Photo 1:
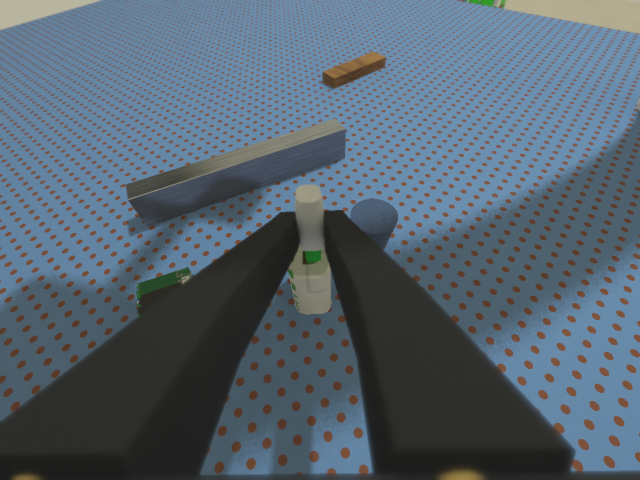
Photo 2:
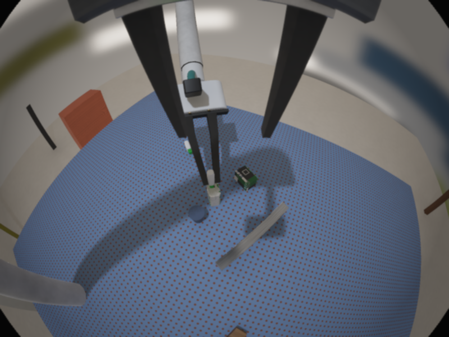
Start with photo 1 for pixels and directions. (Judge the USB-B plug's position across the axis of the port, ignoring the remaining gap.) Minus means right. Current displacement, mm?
-2.0 mm
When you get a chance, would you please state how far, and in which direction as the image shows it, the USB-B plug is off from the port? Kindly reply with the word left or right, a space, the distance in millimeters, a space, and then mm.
right 2.0 mm
